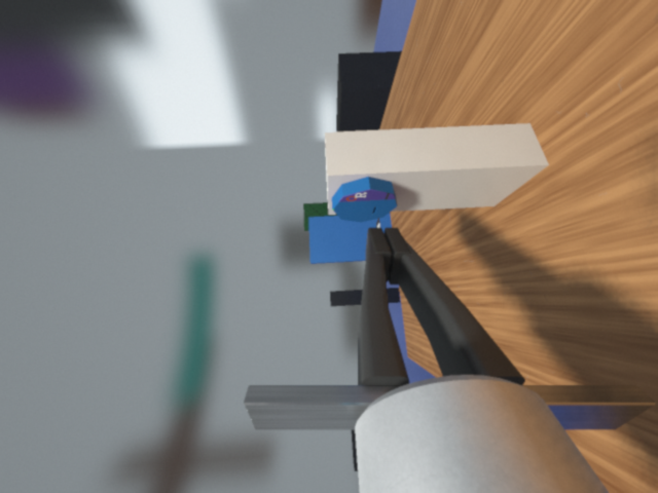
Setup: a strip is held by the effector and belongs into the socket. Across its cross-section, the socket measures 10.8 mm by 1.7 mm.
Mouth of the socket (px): (374, 210)
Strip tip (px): (377, 220)
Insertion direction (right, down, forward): [-0.06, -0.94, 0.33]
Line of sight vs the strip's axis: 64°
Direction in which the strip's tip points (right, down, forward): [-0.06, -0.93, 0.36]
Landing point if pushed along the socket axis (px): (375, 208)
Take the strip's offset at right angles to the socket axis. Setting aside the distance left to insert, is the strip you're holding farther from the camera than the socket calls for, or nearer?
Nearer
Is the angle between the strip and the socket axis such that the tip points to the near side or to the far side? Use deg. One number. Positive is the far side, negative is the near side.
1
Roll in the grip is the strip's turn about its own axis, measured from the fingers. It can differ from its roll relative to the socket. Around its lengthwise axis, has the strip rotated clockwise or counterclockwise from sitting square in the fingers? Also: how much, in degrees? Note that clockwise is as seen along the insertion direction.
Unclear from this view: somewhere between 26° clockwise and 12° counterclockwise. I'd look again from closer, or from another side.
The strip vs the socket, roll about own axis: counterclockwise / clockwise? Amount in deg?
Hard to tell from this view: somewhere between 26° clockwise and 12° counterclockwise. A closer look or another angle would help.
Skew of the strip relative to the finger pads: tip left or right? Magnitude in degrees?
Unclear from this view: somewhere between 13° left and 33° right. A closer look or another angle would help.
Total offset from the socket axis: 3.4 mm
